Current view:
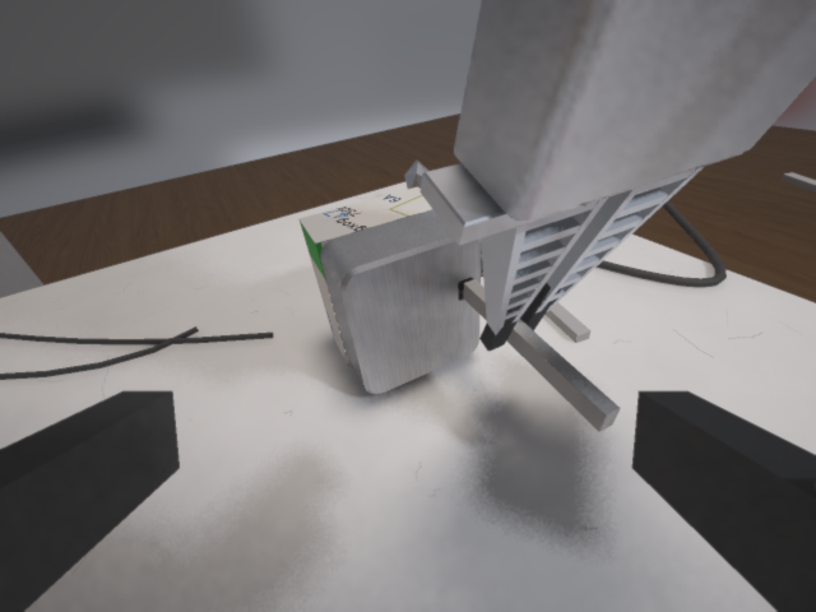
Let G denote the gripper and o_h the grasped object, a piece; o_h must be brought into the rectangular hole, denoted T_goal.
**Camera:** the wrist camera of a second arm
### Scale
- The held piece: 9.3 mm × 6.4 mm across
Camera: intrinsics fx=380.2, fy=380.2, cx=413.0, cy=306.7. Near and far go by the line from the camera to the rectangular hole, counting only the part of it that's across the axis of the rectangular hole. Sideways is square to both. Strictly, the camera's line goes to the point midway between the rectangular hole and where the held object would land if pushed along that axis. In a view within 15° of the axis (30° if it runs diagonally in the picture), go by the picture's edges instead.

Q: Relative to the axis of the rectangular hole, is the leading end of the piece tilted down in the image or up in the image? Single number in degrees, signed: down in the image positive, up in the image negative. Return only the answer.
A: -2.1

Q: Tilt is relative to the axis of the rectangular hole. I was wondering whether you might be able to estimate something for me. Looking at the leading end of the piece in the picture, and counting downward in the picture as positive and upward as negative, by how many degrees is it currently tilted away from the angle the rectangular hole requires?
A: -2.1°

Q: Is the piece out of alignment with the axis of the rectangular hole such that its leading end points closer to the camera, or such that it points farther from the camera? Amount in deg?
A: closer, 2.8°
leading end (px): [469, 288]
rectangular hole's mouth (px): [465, 289]
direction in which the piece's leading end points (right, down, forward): [-0.45, -0.55, 0.70]
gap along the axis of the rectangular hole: 2 mm
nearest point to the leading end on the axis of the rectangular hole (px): [467, 290]
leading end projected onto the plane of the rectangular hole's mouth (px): [467, 287]
